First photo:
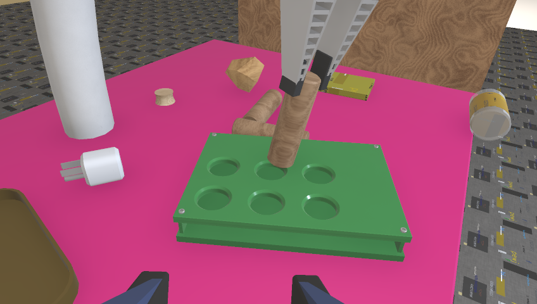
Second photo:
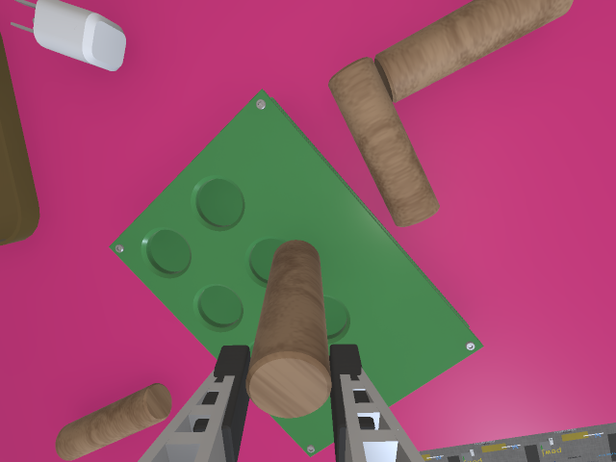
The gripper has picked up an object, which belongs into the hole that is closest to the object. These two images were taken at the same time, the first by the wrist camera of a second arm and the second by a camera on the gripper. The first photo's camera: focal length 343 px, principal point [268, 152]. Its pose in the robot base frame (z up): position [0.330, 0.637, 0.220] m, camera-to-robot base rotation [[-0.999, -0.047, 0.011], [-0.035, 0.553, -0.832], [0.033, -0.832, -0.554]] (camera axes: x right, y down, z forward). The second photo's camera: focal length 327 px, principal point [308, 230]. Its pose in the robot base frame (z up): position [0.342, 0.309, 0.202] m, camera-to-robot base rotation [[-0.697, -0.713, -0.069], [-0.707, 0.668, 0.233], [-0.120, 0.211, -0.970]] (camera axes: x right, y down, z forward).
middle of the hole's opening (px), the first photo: [270, 169]
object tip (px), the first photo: [280, 160]
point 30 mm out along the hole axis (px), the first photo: [272, 142]
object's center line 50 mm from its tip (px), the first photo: [293, 115]
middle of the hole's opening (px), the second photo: [271, 262]
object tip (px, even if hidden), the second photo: [296, 260]
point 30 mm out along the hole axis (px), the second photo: [256, 282]
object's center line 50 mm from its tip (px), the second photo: [293, 314]
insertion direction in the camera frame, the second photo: [0.12, -0.21, 0.97]
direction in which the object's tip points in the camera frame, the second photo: [-0.01, -0.35, 0.94]
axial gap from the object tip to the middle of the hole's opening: 2.4 mm
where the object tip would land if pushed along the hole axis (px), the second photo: [297, 259]
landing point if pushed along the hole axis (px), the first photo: [280, 162]
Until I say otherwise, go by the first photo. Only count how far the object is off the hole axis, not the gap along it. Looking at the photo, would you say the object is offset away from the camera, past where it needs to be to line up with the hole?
Yes
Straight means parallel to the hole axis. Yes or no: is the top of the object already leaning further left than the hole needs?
no
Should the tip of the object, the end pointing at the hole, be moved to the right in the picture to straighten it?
Yes
